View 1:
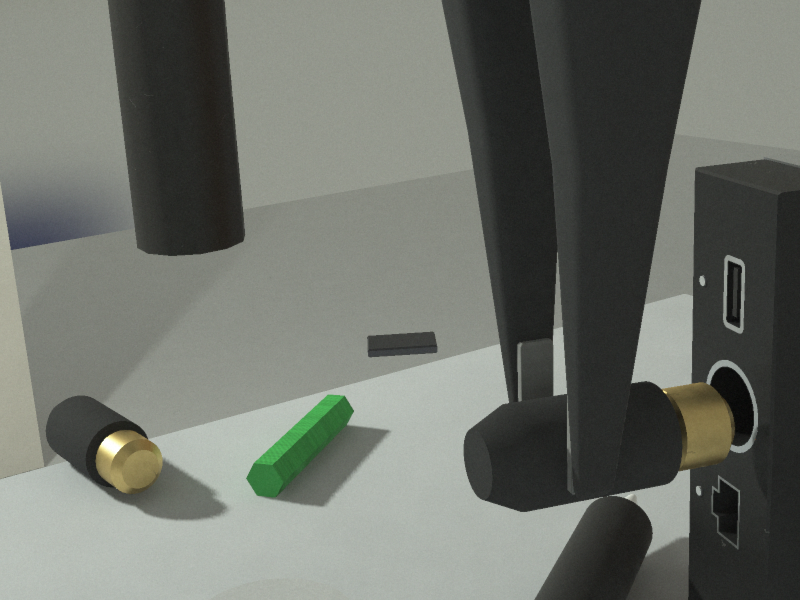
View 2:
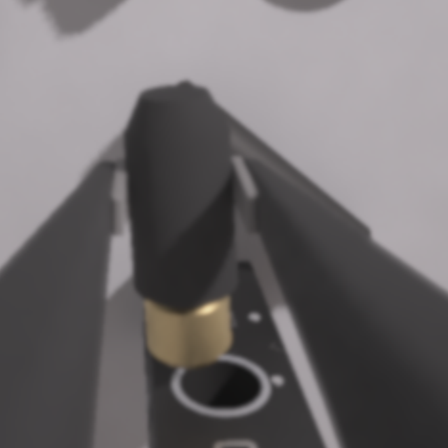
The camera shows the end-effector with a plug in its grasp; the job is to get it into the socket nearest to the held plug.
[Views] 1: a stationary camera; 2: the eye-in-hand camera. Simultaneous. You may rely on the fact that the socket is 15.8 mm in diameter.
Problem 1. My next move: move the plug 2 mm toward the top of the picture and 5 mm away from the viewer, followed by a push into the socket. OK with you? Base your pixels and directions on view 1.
Not yet. Tilt the plug's tail end 3° away from the viewer, pivoting on its tip. Then make that move, and push it straight in.
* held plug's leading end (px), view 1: (717, 421)
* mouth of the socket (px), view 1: (731, 406)
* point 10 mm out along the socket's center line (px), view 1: (685, 414)
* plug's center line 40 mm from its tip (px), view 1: (525, 455)
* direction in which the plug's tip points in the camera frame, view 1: [0.94, -0.12, 0.32]
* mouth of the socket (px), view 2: (220, 383)
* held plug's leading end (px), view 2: (189, 351)
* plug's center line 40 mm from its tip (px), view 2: (177, 143)
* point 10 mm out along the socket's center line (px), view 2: (220, 332)
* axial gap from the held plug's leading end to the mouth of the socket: 7 mm
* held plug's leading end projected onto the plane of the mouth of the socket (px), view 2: (189, 385)
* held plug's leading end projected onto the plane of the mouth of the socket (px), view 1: (748, 415)
